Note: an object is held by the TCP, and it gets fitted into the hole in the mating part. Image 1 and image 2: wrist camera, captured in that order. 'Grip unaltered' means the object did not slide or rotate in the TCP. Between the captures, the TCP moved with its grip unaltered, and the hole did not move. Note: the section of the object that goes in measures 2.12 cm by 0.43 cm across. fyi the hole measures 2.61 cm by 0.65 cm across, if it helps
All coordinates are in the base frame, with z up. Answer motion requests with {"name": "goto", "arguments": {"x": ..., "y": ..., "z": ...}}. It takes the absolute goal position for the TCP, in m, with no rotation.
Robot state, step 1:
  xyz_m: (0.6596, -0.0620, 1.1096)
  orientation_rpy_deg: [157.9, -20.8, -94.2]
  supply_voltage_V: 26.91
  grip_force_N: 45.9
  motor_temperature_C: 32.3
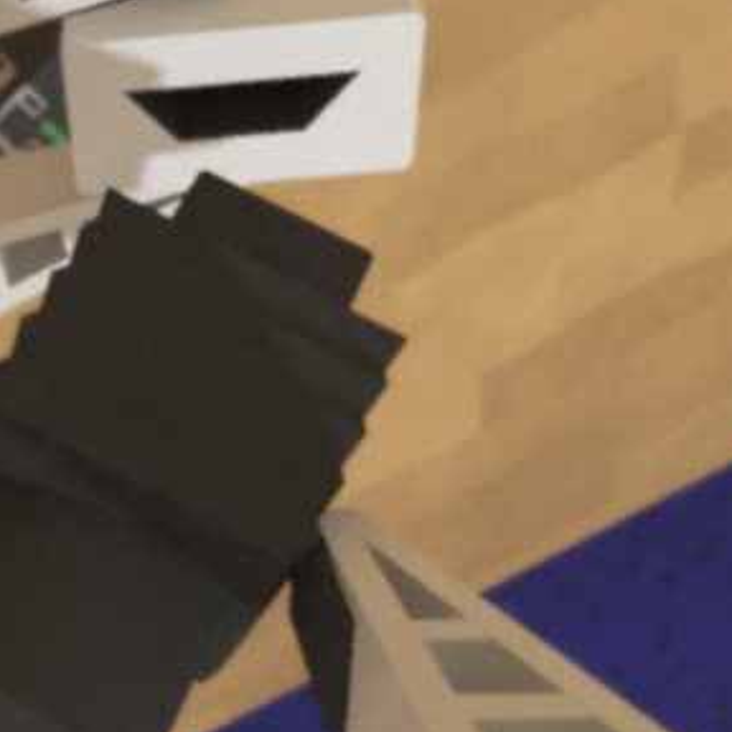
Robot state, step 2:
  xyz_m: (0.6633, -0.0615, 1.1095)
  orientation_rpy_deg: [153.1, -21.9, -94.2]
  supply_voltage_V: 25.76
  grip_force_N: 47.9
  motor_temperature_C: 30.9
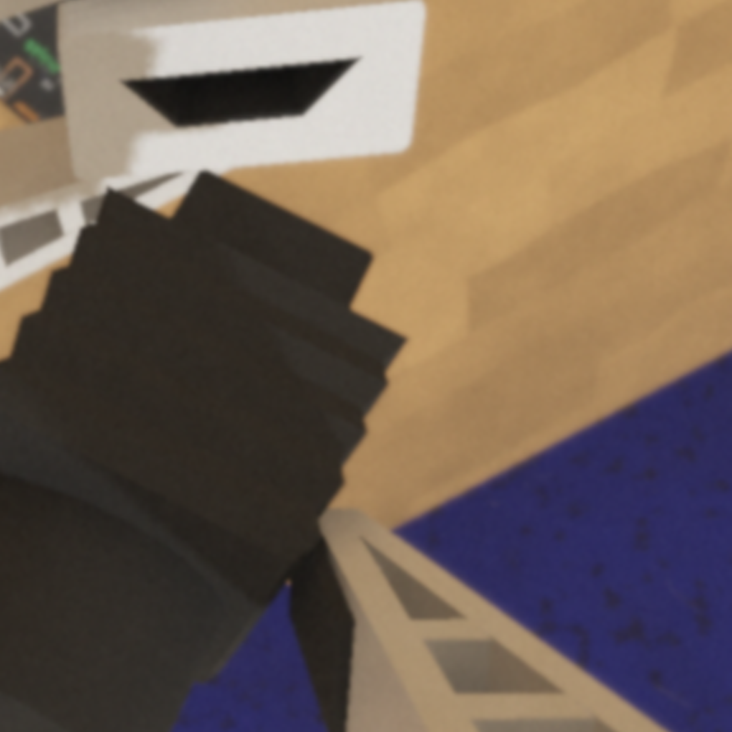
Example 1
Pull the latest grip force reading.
47.9 N
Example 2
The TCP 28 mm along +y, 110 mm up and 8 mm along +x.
{"name": "goto", "arguments": {"x": 0.6713, "y": -0.0335, "z": 1.2195}}
